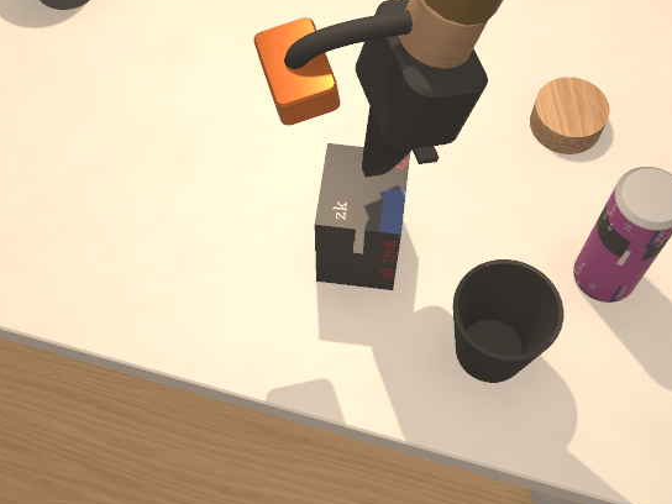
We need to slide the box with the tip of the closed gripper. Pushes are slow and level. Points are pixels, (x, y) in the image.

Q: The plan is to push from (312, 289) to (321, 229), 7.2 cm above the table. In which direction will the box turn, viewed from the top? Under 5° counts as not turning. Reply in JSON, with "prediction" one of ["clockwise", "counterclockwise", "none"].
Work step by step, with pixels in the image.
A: In the image, it goes mostly up.
The center of mass is at (361, 219). Projected to the push's height, it's at (362, 205).
The push's line passes left of the center of mass.
Pushing up, left of the center of mass, turns it clockwise.
Answer: {"prediction": "clockwise"}
